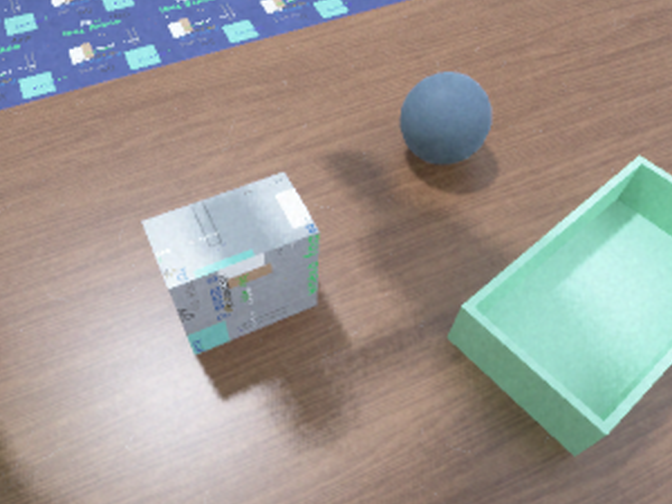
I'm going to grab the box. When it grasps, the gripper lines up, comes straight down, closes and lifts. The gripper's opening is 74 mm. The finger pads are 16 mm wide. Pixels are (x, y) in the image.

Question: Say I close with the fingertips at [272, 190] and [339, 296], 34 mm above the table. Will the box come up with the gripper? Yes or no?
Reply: Yes
